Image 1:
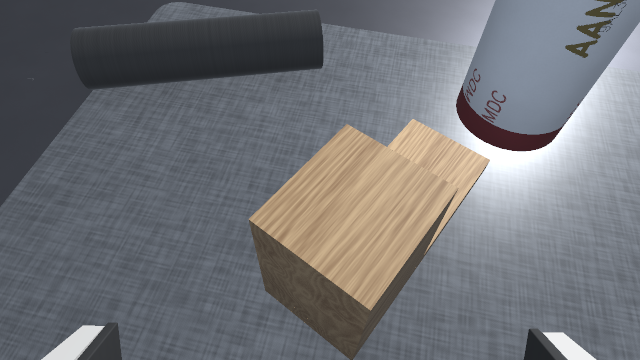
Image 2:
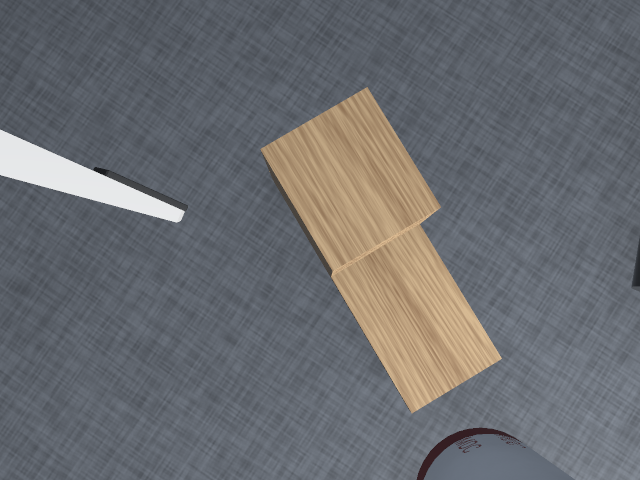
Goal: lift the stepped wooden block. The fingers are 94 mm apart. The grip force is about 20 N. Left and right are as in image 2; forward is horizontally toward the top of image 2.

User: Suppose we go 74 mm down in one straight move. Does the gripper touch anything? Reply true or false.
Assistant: false
